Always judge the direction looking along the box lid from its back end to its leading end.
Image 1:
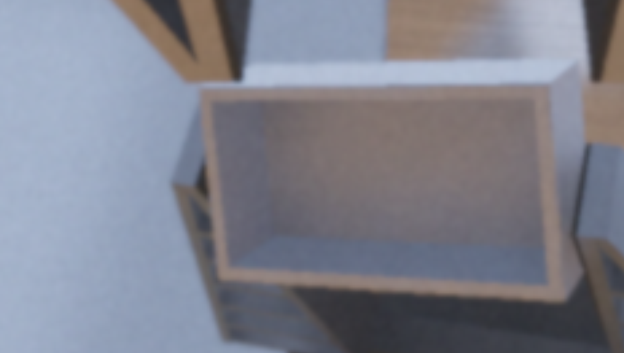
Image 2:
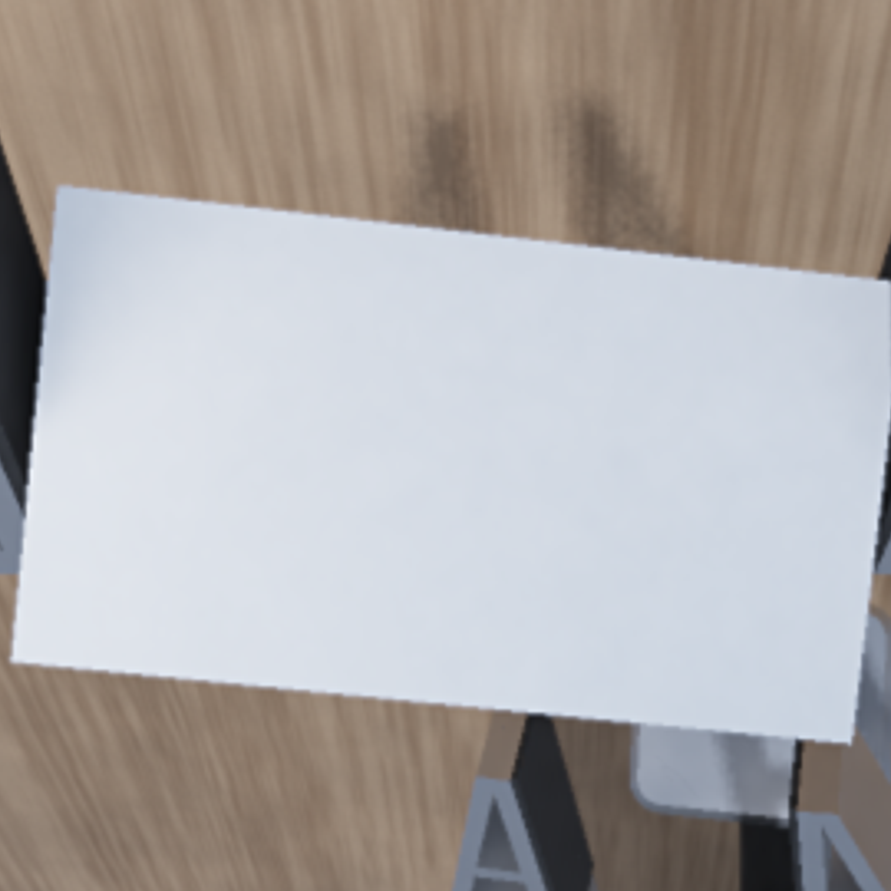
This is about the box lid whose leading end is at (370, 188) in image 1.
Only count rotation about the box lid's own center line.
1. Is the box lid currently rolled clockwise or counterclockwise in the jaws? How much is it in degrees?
6° clockwise
